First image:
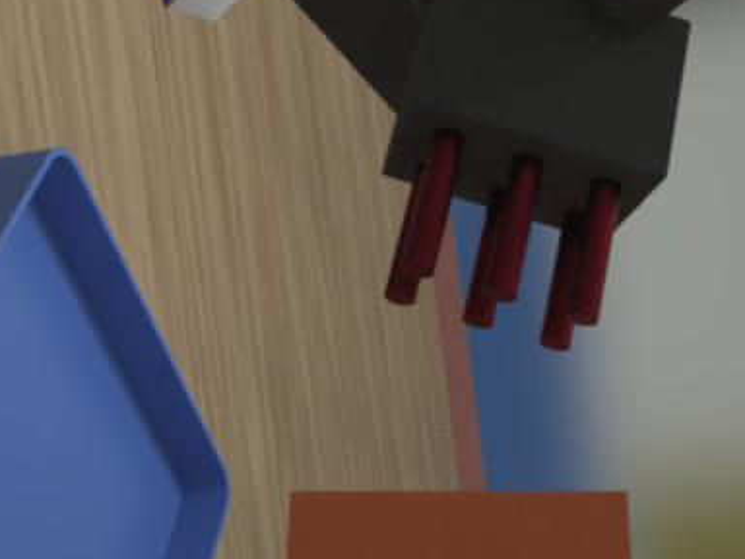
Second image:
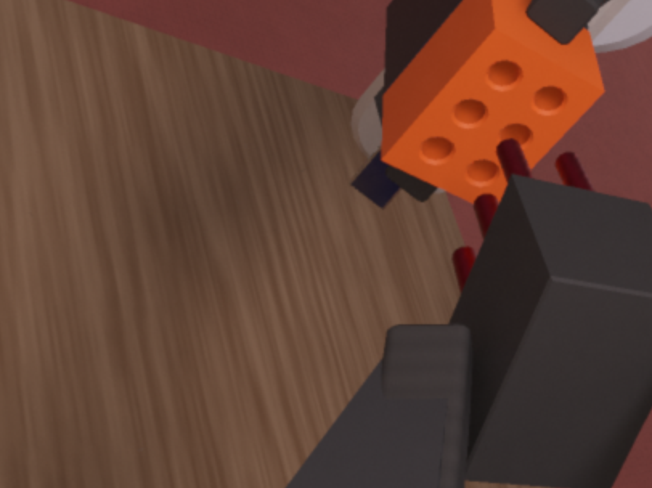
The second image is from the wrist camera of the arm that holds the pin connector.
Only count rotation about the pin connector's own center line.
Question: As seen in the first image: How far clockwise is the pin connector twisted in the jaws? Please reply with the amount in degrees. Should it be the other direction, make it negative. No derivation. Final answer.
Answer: -23
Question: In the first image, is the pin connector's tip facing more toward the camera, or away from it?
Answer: Toward
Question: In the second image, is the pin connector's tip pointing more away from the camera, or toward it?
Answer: Away
